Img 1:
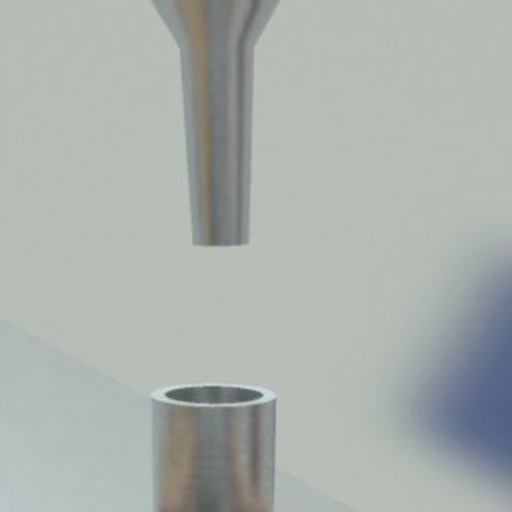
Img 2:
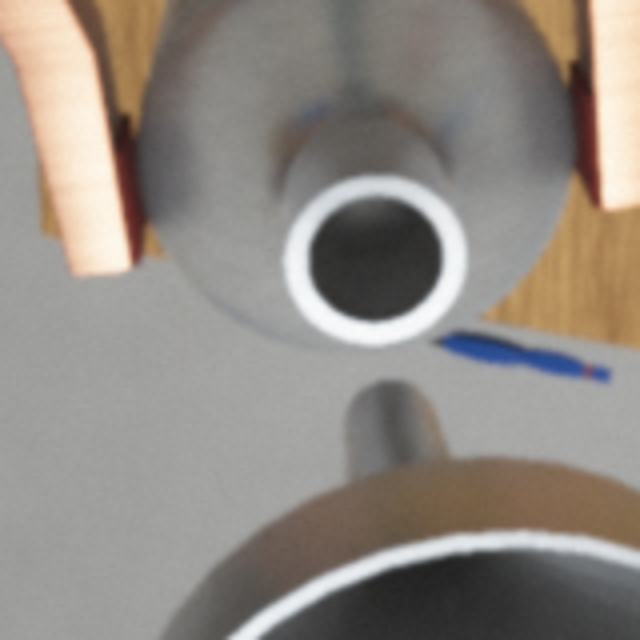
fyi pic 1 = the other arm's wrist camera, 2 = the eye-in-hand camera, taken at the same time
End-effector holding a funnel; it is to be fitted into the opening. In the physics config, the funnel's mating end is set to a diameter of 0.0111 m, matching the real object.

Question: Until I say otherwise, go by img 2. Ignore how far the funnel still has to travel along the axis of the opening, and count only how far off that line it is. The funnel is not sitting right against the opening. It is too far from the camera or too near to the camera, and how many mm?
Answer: Too far from the camera, by 7.4 mm.
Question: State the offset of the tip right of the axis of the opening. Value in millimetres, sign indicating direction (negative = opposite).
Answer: -1.1
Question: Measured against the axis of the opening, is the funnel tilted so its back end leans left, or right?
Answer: Right
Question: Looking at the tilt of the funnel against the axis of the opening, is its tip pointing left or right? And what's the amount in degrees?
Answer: 1.7 degrees left
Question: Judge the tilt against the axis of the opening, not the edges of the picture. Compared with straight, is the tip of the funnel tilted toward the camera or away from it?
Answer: The tip is tilted 3.8° away from the camera.
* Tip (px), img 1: [220, 243]
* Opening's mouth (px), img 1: [213, 394]
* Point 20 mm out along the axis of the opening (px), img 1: [214, 261]
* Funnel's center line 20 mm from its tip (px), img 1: [218, 108]
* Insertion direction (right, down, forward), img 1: [-0.01, 0.98, 0.20]
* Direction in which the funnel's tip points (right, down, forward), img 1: [0.01, 0.96, 0.27]
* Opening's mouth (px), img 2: [376, 260]
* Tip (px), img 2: [389, 422]
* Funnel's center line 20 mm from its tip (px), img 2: [410, 519]
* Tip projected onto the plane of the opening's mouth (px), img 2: [375, 324]
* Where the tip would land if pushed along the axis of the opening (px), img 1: [219, 386]
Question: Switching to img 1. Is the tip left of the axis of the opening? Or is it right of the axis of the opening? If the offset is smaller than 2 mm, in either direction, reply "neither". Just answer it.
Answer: neither
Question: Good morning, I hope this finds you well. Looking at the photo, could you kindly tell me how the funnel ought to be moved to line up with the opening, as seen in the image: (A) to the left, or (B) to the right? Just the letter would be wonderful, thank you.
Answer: A
